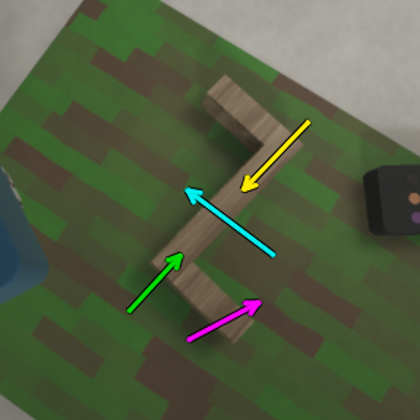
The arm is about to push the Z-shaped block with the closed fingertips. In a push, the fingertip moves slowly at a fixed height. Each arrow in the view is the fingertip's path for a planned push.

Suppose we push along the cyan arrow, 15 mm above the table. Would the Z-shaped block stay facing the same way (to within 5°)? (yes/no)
no
